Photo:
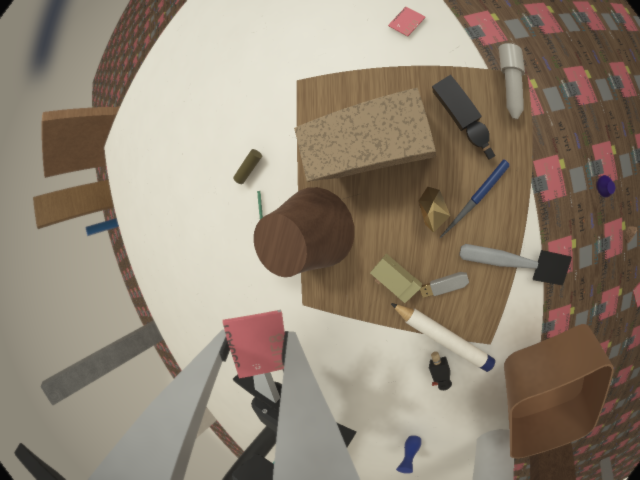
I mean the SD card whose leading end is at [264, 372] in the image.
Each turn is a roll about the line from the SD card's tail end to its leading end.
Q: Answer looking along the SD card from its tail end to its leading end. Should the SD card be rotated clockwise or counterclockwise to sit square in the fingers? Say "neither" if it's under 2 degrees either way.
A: Clockwise

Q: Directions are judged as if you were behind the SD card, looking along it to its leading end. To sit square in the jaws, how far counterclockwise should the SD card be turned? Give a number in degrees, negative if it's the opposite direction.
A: -19.8

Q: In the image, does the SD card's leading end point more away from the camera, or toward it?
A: Away
